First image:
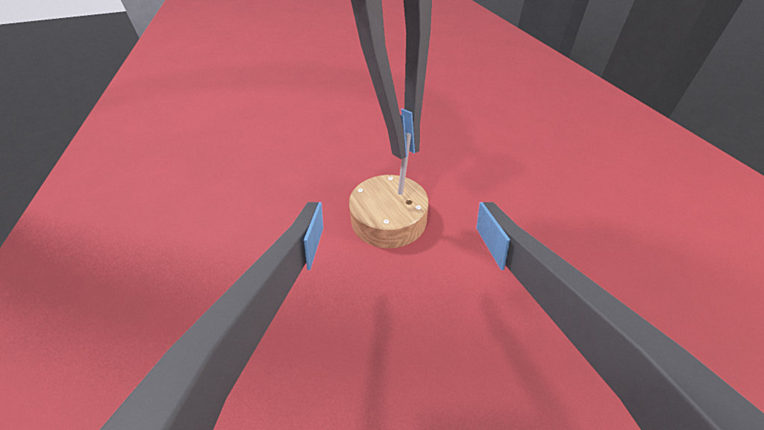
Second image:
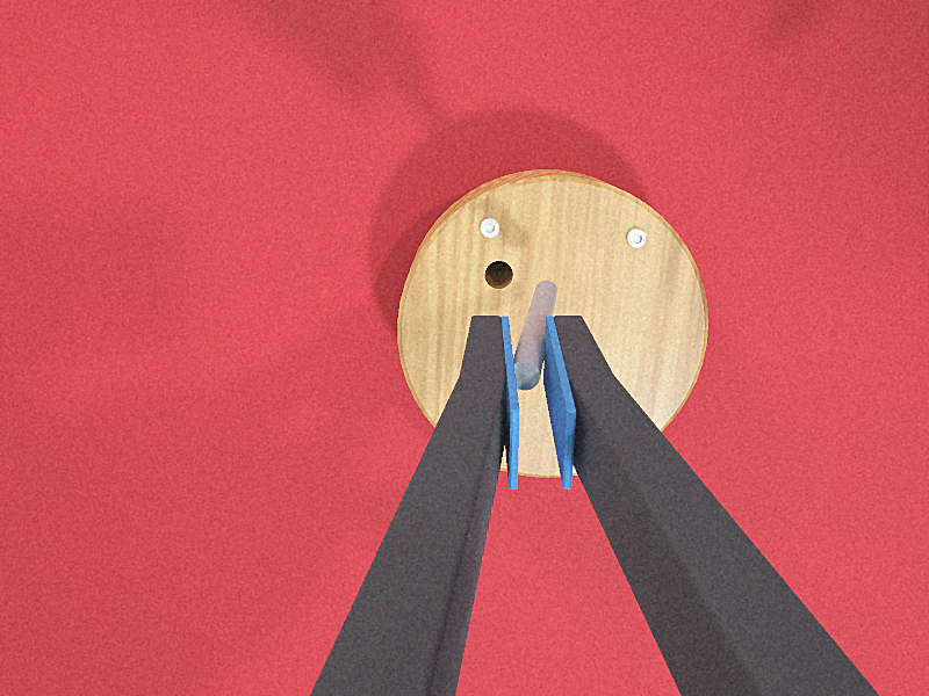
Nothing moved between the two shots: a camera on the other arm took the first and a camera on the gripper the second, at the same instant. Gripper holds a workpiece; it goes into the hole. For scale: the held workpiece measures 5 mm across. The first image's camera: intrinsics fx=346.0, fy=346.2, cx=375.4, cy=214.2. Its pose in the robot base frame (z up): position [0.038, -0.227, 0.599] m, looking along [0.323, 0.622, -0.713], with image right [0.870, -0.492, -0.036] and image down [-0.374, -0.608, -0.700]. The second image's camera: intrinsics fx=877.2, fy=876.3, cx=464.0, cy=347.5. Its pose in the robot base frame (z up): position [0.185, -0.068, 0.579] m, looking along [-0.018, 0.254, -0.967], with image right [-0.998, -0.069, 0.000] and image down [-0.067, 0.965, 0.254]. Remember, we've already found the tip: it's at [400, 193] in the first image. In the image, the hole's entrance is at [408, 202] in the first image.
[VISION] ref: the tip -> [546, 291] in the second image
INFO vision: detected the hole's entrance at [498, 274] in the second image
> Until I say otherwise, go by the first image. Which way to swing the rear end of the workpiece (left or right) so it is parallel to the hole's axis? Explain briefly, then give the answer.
Tip at [400, 193]
50 mm back along its center line: [406, 142]
If it were straight, that would be at [401, 146]
The difference has a component of 5.6 px right
At about 1.25 px/mm, that's 5.6 / 1.25 = 4.5 mm
Its rear end leans asin(4.5 / 50) = 5° that way, so its tip points left
Final answer: left
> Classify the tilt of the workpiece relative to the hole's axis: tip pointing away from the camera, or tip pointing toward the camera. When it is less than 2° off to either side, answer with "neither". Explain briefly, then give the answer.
Tip at [400, 193]
50 mm back along its center line: [406, 142]
If it were straight, that would be at [401, 146]
The difference has a component of 4.5 px away from the camera
At about 0.71 px/mm, that's 4.5 / 0.71 = 6.3 mm
Its rear end leans asin(6.3 / 50) = 7° that way, so its tip points toward the camera
Final answer: toward
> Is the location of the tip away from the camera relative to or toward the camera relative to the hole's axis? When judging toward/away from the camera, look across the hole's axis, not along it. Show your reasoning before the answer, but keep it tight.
Tip at [400, 193], hole at [408, 202]
Gap along the axis ≈ 16.1 mm
Pushed straight in, it lands at [400, 206]
Its miss has a component of 4.0 px toward the camera
Scale that way ≈ 0.74 px/mm
Offset = 4.0 / 0.74 = 5.4 mm
Final answer: toward
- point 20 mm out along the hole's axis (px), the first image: [409, 186]
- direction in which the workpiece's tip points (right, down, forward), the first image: [-0.06, 0.78, 0.62]
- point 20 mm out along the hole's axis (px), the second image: [502, 291]
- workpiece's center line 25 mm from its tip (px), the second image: [538, 321]
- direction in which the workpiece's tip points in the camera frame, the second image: [0.15, -0.29, 0.94]
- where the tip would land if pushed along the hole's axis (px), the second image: [540, 278]
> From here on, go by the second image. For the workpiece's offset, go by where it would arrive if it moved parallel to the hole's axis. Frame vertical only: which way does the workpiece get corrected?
Toward the top
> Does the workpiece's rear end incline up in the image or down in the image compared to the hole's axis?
down
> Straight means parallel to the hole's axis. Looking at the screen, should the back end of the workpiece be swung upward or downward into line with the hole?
upward
